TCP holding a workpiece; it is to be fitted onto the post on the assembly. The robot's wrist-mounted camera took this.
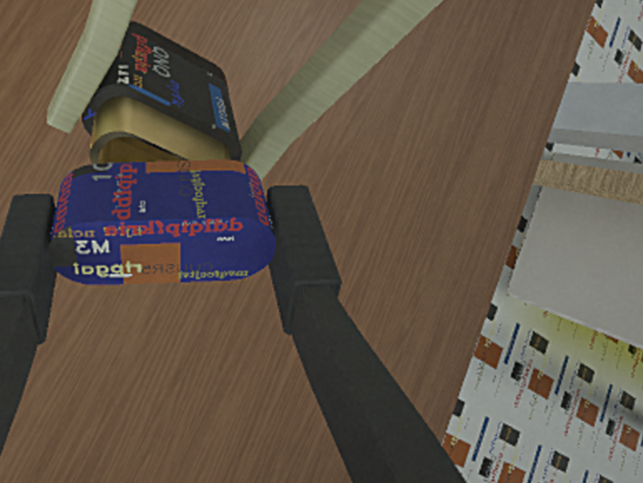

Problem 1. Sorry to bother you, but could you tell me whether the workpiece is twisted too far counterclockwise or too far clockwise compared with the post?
Counterclockwise

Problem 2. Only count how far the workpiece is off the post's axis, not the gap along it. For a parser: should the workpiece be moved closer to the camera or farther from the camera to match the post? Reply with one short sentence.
It should be moved farther from the camera.

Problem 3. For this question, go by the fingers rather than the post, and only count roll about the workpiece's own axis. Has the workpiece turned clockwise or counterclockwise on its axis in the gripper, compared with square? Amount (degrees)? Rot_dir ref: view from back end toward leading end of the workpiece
0°
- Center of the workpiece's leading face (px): (160, 192)
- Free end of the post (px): (165, 174)
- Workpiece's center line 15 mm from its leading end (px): (162, 248)
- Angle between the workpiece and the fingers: 0°
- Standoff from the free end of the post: 9 mm
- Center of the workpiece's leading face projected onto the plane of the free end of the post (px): (160, 165)
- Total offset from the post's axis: 4 mm
